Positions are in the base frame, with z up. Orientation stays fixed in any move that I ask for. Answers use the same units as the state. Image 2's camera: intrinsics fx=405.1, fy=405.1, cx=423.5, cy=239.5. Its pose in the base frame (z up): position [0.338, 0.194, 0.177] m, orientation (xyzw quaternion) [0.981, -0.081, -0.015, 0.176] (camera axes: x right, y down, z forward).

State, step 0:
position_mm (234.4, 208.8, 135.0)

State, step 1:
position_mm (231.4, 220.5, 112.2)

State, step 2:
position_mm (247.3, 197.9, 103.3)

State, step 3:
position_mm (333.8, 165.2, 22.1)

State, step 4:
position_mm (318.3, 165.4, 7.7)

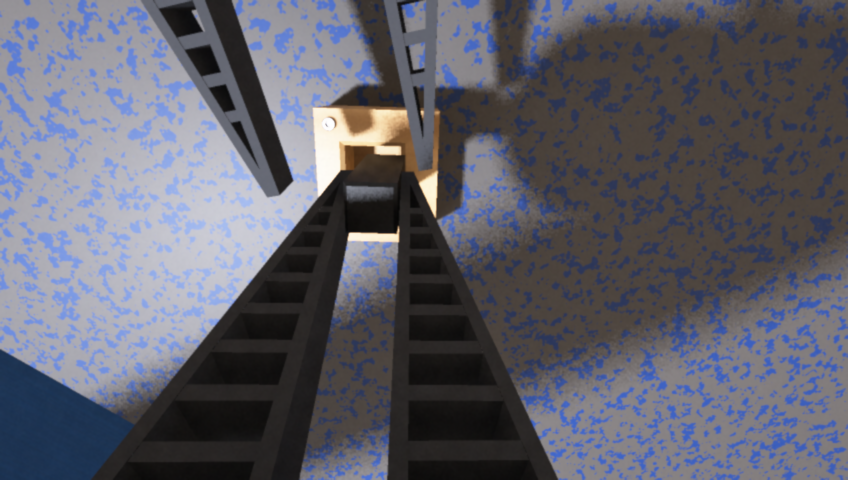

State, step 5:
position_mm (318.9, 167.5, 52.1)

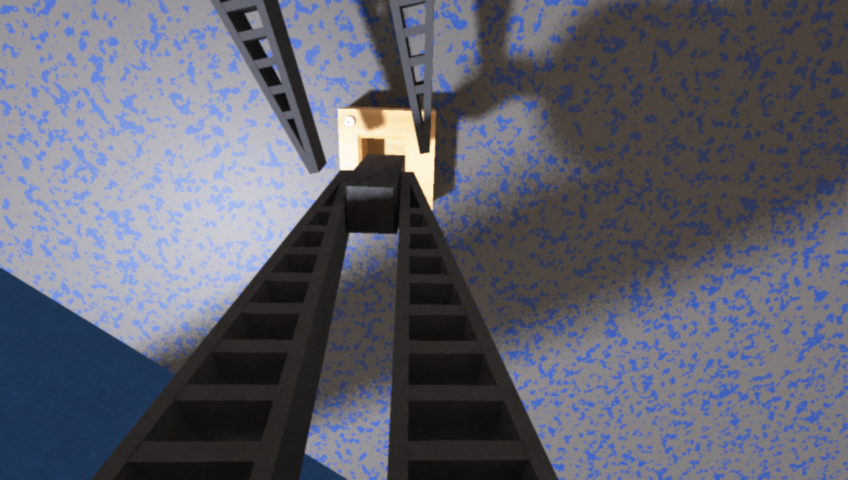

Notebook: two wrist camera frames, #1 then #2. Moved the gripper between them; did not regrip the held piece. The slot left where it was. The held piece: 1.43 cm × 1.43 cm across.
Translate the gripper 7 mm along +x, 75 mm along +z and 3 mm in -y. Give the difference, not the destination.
(7.0, -3.0, 75.0)

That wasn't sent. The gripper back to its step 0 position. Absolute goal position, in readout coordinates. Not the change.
(234.4, 208.8, 135.0)
